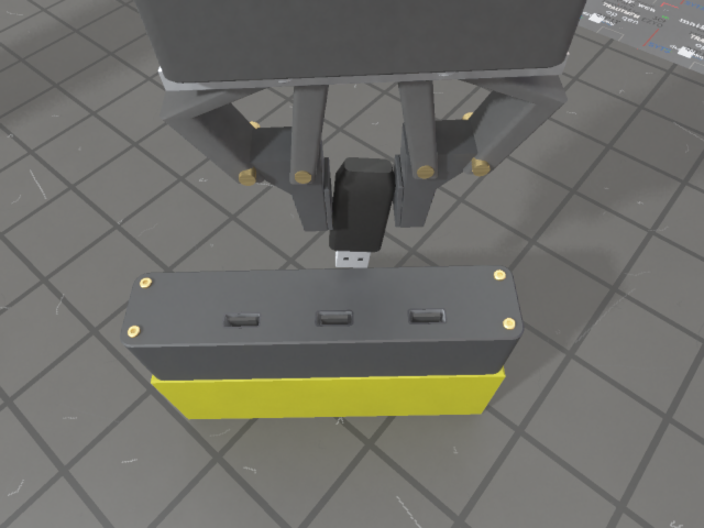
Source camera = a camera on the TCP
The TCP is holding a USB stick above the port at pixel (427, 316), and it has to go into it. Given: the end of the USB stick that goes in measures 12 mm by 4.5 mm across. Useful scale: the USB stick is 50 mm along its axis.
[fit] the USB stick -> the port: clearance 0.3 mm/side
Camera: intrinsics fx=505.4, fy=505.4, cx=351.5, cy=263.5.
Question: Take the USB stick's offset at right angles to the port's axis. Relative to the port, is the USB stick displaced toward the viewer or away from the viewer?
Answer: Away from the viewer
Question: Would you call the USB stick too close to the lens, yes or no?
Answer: No
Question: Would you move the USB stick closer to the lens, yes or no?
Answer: Yes
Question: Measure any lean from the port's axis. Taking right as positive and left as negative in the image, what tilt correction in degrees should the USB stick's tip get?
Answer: 7°
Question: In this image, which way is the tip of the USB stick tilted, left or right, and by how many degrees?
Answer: Left, 7 degrees
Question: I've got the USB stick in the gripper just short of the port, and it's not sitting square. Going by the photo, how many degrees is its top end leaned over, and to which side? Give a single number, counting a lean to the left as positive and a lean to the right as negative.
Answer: -7°
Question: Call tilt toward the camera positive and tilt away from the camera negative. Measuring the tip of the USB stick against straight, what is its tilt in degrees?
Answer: +3°
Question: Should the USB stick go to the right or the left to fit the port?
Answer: It should go to the right.
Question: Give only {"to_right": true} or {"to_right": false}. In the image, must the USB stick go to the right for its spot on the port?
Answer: {"to_right": true}
